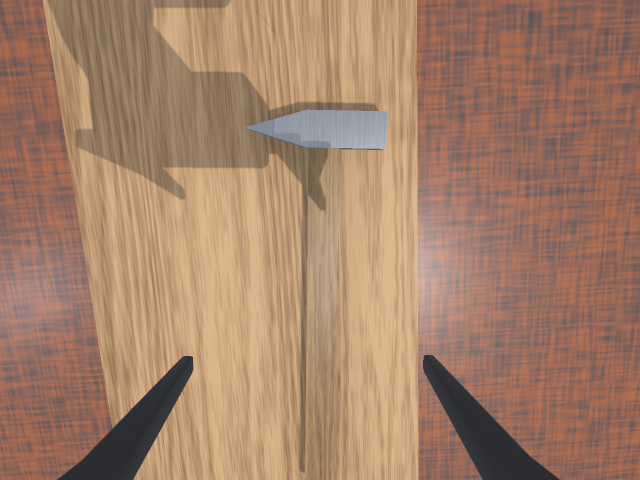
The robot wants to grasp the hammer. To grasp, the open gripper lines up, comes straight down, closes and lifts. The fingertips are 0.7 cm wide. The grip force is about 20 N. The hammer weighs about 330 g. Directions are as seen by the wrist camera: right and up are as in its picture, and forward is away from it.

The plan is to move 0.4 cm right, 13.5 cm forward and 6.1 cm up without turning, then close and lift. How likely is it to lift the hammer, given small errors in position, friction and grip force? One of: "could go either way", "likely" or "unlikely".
likely
